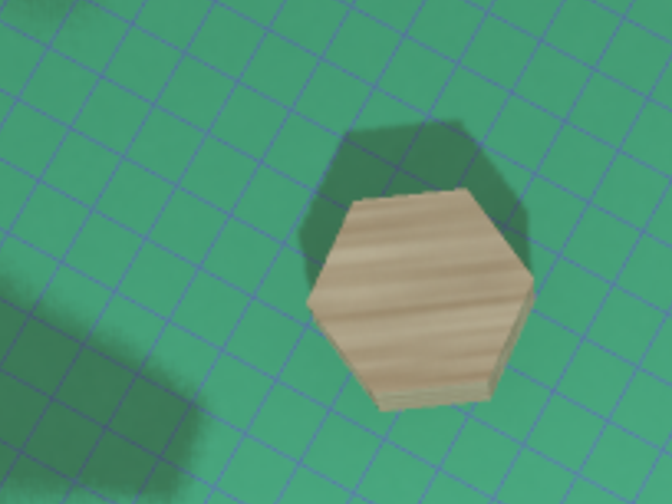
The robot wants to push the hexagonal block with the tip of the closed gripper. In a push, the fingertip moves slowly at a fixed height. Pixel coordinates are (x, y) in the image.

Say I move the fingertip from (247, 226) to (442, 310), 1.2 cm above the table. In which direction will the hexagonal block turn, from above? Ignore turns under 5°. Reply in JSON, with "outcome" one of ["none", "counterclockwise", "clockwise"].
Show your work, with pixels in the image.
In the image, it goes mostly right.
The center of mass is at (423, 302).
The push's line passes through the center of mass.
Pushing right, through the center of mass, slides it with almost no turn.
Answer: {"outcome": "none"}
